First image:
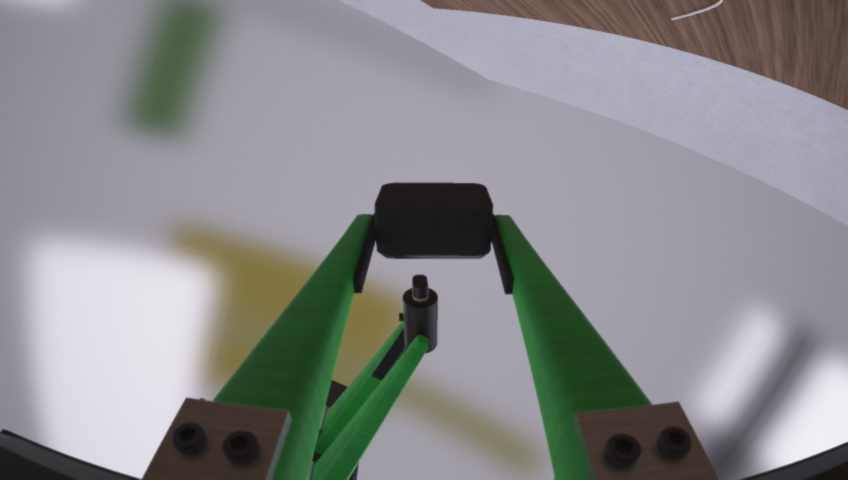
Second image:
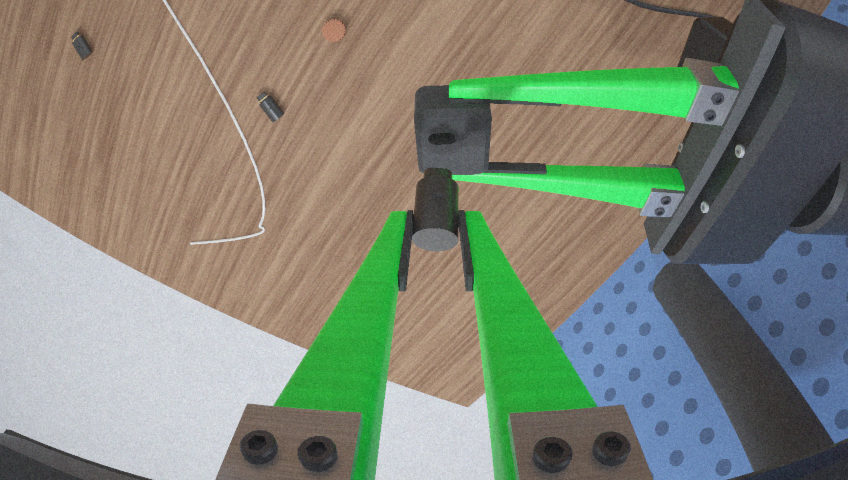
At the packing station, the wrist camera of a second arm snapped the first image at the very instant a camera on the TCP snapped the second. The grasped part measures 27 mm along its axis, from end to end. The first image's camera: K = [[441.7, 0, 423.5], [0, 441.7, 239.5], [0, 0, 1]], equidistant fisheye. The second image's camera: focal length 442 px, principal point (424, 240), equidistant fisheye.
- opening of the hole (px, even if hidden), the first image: (419, 238)
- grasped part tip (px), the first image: (420, 280)
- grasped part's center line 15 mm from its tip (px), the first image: (420, 316)
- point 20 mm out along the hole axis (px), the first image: (419, 291)
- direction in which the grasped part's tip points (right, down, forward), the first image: [-0.01, -0.90, -0.43]
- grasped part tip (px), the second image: (438, 173)
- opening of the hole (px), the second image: (442, 139)
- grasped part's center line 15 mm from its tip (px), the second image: (436, 208)
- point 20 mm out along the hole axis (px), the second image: (442, 180)
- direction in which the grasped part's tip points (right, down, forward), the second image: [0.05, -0.83, 0.55]
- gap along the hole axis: 16.7 mm
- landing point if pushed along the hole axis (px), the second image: (437, 139)
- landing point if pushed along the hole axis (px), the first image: (419, 236)
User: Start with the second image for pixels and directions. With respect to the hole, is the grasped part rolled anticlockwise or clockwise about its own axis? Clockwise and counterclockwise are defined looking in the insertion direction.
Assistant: clockwise
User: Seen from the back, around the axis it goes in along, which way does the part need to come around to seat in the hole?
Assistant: Counterclockwise
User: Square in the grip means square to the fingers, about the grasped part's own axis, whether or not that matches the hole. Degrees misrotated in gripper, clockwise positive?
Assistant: +4°
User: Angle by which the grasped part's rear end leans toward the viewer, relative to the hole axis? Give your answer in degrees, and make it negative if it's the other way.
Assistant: 0
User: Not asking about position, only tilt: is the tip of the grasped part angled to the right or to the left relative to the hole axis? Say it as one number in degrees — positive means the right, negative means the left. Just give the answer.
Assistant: 2
